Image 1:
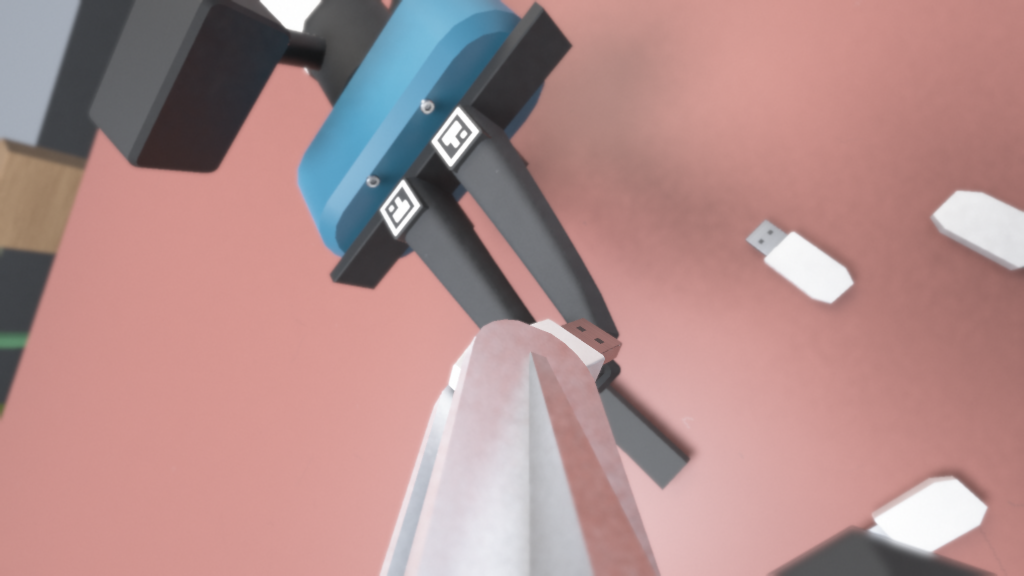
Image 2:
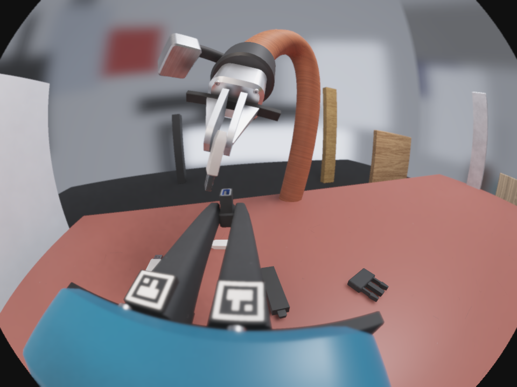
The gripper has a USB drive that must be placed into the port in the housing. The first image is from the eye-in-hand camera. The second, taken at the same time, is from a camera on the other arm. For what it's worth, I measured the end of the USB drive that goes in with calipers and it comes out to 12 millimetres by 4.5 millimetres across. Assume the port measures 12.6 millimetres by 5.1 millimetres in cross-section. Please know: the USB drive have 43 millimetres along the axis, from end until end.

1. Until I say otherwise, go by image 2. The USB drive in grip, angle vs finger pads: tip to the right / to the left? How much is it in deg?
left, 3°
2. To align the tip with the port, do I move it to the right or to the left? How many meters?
right, 0.0131 m
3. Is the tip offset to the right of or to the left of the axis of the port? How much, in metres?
left, 0.0131 m
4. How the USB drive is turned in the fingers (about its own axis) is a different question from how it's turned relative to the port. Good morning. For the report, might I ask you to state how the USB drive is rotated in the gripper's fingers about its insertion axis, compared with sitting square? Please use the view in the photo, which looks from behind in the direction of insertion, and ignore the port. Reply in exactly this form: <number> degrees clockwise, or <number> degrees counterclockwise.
14 degrees counterclockwise
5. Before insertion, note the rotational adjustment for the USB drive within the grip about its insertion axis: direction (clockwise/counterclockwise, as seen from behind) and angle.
Clockwise, 14°
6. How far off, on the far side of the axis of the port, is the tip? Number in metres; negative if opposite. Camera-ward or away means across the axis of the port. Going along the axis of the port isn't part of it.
+0.0062
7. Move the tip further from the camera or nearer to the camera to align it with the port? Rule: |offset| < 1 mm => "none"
nearer
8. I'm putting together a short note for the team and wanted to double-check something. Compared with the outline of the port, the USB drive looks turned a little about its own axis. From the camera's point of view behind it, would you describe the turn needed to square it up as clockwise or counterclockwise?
Clockwise
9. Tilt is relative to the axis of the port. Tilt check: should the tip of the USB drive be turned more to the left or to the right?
right
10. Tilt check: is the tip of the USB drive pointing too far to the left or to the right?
left
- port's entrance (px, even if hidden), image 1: (556, 363)
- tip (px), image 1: (599, 337)
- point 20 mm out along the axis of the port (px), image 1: (517, 368)
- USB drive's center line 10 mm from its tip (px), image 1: (576, 347)
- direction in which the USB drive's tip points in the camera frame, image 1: [0.67, -0.14, 0.73]
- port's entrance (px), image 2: (226, 192)
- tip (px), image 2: (207, 188)
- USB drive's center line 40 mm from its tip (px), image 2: (221, 134)
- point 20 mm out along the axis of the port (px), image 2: (224, 164)
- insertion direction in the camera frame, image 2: [0.01, 0.94, 0.33]
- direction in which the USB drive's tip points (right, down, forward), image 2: [-0.29, 0.92, 0.27]
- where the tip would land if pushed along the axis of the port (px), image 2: (208, 190)
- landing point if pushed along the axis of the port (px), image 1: (602, 337)
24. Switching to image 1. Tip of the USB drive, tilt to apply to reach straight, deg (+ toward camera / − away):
-13°
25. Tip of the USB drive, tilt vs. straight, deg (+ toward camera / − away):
13°
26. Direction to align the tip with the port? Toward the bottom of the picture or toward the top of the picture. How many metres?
down, 0.0059 m
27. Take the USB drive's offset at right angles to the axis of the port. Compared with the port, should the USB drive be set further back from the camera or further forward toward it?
Further back
